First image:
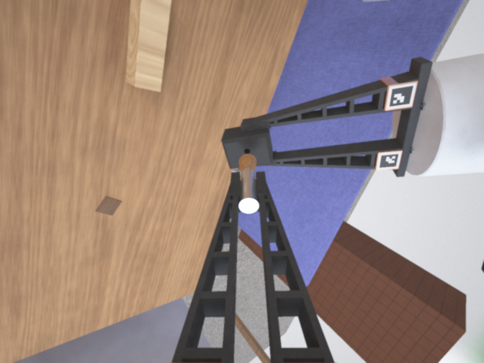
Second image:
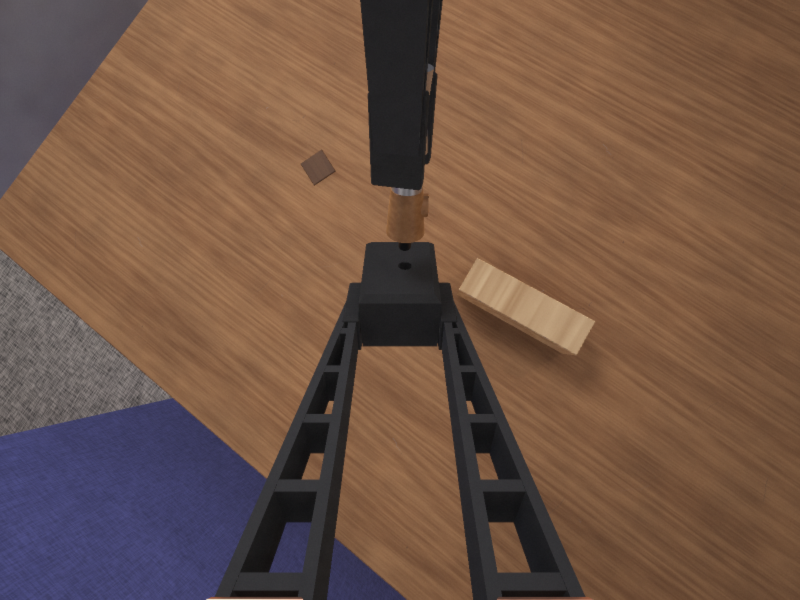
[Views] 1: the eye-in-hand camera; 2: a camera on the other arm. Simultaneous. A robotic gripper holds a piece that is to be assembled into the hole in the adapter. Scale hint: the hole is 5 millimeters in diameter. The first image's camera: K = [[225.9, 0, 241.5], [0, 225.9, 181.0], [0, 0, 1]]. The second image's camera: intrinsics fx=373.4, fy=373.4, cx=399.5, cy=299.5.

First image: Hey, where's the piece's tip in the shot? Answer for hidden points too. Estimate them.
(247, 157)

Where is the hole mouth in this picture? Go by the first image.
(247, 151)

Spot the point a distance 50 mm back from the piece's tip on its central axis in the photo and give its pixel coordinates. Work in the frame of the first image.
(248, 197)

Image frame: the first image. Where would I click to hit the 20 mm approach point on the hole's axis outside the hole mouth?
(245, 165)

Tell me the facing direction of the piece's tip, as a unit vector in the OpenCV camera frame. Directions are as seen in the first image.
[0.01, -0.58, 0.81]

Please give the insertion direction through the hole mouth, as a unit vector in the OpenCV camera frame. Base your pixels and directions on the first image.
[0.09, -0.61, 0.79]

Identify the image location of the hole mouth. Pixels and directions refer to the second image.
(405, 265)

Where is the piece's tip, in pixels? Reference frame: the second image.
(404, 247)

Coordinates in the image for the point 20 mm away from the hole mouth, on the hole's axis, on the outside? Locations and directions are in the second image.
(405, 218)

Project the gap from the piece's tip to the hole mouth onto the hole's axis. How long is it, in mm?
8.8 mm

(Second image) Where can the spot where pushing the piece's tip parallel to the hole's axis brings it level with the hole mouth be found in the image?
(404, 267)

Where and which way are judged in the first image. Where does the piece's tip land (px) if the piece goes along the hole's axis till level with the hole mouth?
(248, 151)

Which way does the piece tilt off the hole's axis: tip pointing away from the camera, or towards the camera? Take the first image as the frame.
away

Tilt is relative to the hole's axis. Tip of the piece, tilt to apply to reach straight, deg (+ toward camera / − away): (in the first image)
2.6°

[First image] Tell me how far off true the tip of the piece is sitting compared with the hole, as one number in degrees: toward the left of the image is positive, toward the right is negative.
4.2°

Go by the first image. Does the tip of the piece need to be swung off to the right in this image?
Yes.
